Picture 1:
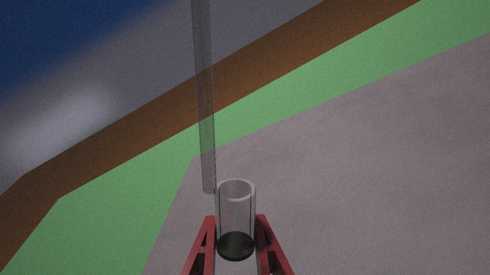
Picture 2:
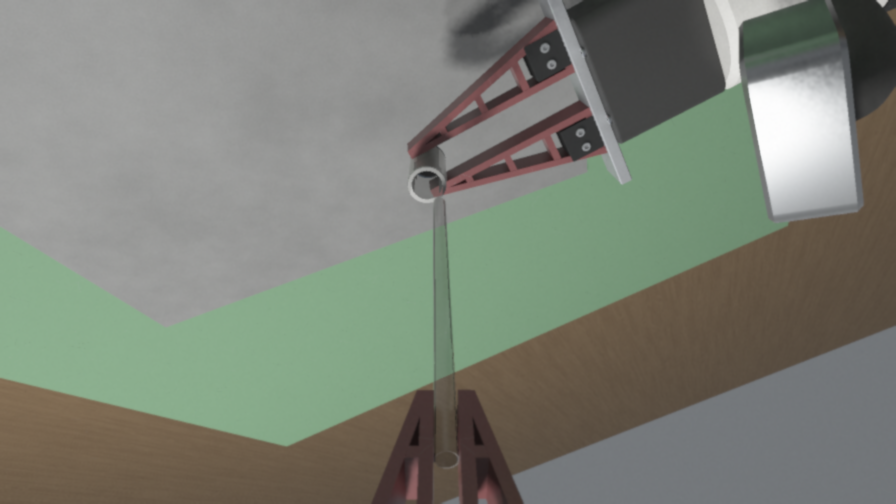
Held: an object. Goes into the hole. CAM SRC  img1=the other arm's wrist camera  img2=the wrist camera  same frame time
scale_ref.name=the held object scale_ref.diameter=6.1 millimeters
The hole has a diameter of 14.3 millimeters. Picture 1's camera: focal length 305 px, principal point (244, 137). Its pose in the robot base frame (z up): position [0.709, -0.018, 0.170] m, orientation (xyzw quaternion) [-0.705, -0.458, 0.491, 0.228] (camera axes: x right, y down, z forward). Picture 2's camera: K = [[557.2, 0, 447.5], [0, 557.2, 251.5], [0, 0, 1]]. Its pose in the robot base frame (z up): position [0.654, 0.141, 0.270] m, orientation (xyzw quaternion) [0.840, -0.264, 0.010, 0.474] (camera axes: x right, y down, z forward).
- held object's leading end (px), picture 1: (209, 189)
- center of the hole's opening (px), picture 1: (235, 188)
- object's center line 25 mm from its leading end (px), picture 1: (207, 137)
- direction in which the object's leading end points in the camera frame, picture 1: [-0.01, 0.90, 0.43]
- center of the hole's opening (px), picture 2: (426, 185)
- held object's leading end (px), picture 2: (439, 203)
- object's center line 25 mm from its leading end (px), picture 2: (439, 226)
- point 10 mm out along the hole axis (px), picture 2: (426, 193)
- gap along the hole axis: 0.2 mm
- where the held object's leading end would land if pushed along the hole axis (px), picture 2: (439, 203)
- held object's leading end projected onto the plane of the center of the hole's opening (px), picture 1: (209, 190)
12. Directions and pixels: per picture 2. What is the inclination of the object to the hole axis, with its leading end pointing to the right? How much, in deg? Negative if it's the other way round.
0
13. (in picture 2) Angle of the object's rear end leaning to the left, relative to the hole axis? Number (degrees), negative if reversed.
0
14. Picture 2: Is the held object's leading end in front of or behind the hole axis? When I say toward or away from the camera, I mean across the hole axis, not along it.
behind
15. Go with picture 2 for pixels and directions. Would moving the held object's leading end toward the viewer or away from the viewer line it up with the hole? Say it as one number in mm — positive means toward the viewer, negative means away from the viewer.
9.1
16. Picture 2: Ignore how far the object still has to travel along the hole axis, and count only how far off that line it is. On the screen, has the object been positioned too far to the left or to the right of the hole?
It has been positioned too far to the right.
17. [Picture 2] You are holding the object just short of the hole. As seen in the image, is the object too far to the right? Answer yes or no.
Yes
